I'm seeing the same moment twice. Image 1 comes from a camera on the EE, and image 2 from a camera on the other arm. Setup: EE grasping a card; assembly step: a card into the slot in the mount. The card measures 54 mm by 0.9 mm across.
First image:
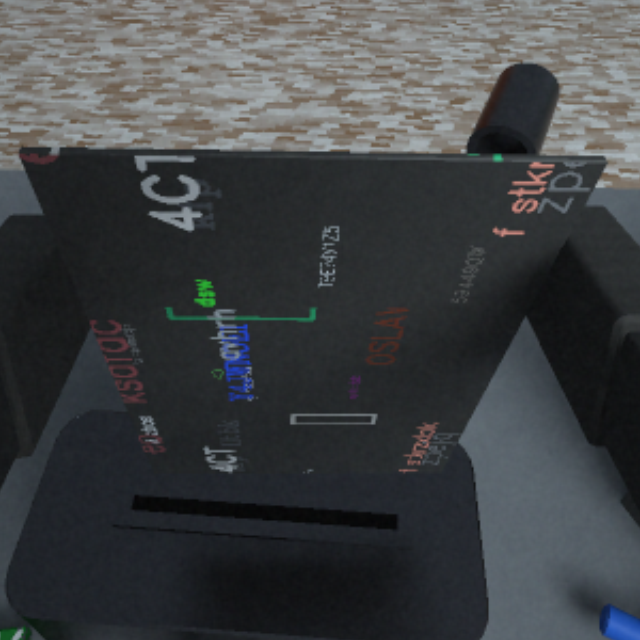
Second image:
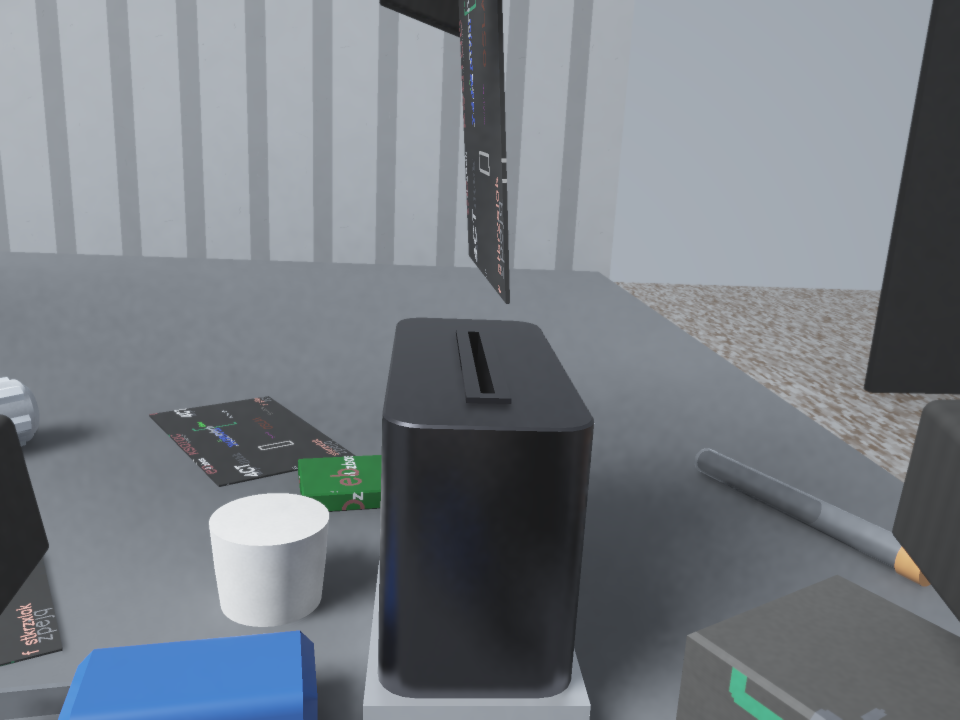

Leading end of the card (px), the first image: (298, 471)
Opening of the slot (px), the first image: (263, 512)
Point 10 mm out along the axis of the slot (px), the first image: (261, 492)
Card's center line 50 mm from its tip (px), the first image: (306, 343)
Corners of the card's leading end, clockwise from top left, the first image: (162, 469), (433, 468), (433, 473), (161, 474)
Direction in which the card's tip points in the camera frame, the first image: [-0.04, 0.67, 0.74]
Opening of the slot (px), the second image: (479, 358)
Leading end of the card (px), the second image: (486, 277)
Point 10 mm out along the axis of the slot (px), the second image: (481, 318)
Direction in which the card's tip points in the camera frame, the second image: [0.04, 0.95, 0.30]
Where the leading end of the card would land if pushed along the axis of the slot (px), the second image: (482, 366)
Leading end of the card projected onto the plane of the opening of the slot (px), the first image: (299, 514)
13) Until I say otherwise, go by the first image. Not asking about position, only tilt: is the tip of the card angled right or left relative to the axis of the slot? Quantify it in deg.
Left, 1.2°
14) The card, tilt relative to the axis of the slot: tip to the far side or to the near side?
Far side
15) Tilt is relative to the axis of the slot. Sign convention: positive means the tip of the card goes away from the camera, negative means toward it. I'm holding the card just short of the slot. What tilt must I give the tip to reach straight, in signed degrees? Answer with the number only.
-5.2
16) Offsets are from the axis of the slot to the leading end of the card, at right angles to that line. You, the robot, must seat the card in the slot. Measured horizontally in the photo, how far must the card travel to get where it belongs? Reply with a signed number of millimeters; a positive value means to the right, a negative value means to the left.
-7.5 mm
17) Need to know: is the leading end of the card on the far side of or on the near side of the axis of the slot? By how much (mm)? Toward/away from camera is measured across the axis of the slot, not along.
Near side, 1.2 mm
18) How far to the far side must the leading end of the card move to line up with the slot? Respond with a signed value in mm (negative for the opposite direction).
1.2
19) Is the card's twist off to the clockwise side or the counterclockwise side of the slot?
counterclockwise
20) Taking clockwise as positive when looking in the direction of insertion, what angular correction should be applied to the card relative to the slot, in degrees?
4.8°
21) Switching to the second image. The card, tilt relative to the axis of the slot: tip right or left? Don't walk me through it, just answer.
Right
